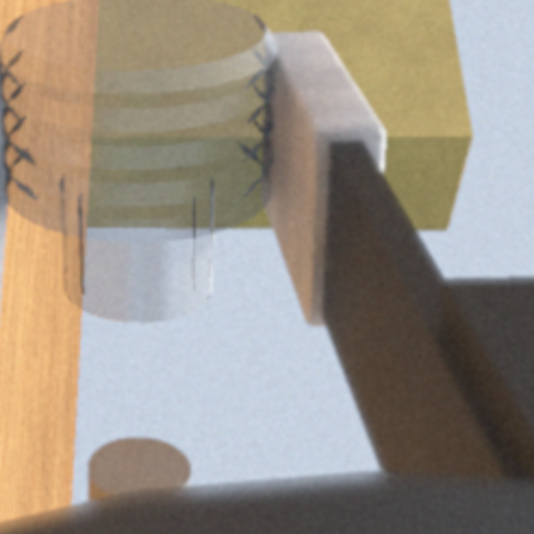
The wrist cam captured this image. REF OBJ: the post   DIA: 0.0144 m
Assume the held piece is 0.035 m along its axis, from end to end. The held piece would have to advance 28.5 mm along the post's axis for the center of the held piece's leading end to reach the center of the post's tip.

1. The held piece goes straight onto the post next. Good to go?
Yes. It's lined up and straight, so guide it straight on.
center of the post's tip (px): x=139, y=467
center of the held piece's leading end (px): x=137, y=285
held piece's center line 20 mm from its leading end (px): x=135, y=145
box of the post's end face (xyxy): [87, 437, 191, 500]
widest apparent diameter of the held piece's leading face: 149 px
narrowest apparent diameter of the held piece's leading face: 72 px
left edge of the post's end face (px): x=87, y=466
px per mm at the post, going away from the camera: 4.5
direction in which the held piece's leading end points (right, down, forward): [0.04, 0.94, 0.33]
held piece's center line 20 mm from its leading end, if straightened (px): x=135, y=145
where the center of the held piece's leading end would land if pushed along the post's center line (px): x=139, y=467
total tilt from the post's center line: 0°
